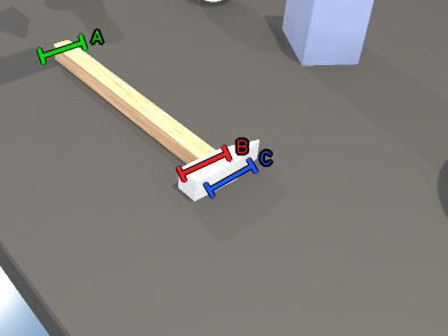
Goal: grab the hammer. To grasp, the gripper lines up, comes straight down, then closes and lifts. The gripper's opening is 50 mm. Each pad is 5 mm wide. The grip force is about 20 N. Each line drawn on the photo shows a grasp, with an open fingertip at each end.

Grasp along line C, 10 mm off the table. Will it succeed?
No.
